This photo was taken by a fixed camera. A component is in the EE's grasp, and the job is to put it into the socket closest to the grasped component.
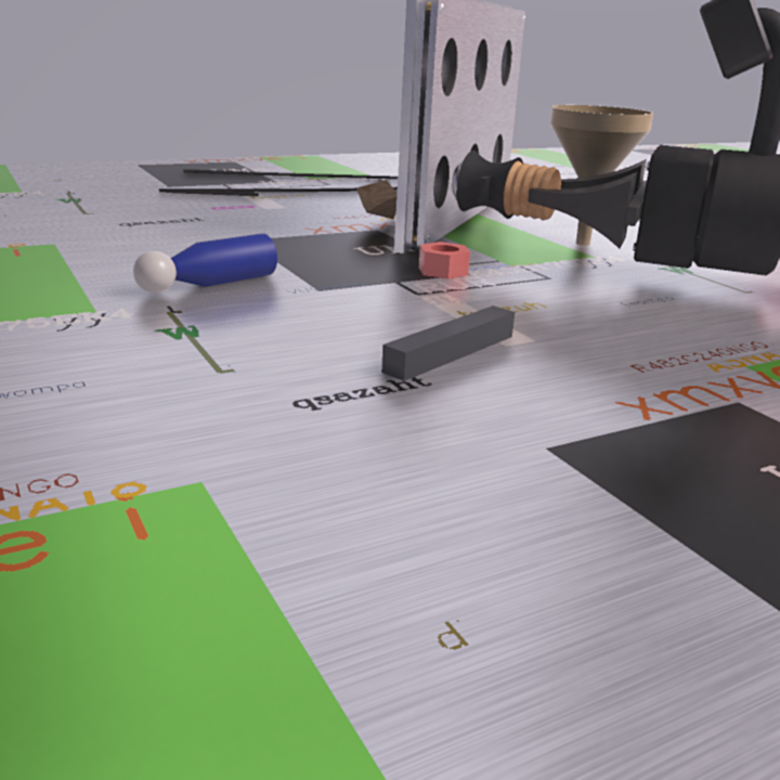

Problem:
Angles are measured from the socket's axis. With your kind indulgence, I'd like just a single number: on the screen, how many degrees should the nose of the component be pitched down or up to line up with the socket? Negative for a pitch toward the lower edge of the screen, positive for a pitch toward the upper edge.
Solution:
-3°
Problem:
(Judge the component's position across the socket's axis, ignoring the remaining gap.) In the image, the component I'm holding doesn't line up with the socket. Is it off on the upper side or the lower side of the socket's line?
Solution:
upper
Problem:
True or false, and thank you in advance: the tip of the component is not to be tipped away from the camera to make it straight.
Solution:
True
